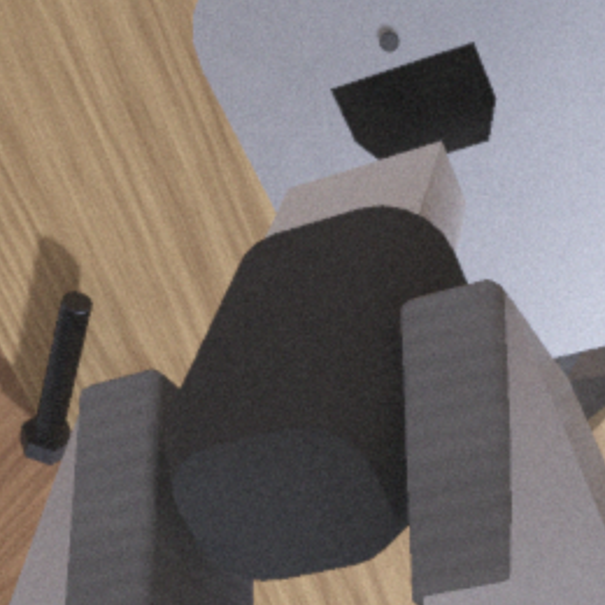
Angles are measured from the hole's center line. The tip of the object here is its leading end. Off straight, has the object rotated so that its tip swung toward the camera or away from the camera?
Away from the camera
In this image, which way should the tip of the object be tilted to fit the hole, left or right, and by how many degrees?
Left, 3 degrees
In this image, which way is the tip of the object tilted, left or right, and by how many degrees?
Right, 3 degrees
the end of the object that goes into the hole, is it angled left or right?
right
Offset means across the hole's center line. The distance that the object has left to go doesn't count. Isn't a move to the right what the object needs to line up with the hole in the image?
Yes
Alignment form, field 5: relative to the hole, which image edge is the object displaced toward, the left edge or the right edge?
Left edge
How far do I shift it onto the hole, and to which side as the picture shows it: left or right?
1 mm to the right
